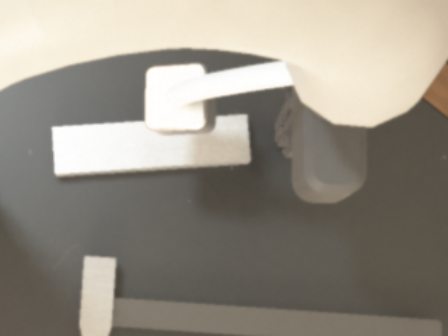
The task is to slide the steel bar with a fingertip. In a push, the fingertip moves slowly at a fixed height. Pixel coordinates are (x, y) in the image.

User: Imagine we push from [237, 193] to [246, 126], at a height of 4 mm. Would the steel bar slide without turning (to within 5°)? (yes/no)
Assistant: no
